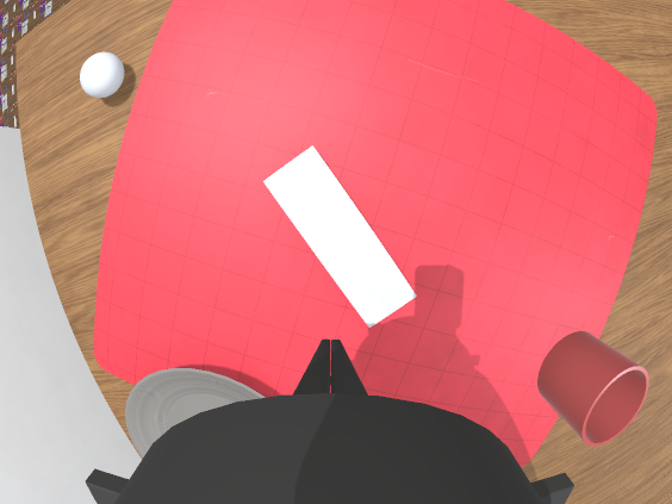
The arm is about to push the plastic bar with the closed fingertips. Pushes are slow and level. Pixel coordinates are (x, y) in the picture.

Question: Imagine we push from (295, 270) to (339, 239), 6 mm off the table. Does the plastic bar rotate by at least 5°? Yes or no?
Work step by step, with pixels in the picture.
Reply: In the picture, it goes mostly right.
The center of mass is at (342, 238).
The push's line passes through the center of mass.
Pushing right, through the center of mass, slides it with almost no turn.
Answer: No
